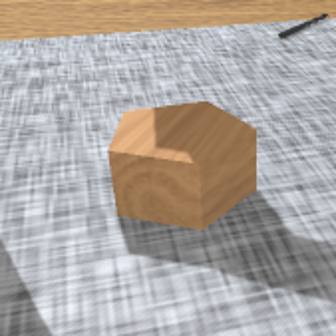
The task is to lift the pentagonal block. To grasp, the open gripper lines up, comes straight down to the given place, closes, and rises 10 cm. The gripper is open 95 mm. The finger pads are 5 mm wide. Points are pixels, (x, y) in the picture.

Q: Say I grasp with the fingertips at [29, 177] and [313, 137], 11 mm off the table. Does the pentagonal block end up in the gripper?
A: Yes
